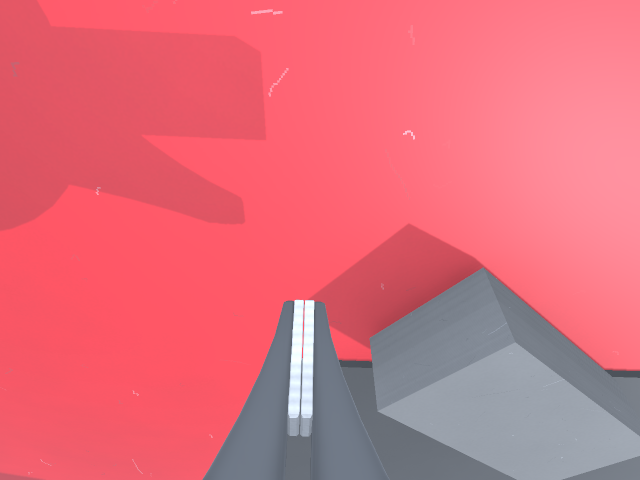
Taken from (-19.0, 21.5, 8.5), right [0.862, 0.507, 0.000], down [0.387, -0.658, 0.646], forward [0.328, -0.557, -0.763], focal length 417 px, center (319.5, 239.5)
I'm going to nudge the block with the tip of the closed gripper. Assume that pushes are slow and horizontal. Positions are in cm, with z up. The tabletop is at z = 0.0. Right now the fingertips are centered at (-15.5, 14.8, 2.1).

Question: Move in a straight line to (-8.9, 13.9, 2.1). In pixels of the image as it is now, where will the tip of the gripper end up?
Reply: (483, 400)

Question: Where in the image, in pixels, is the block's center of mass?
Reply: (512, 393)

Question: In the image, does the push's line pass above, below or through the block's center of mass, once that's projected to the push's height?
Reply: Through it

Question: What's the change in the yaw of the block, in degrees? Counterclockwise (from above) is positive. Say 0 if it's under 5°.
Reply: 0
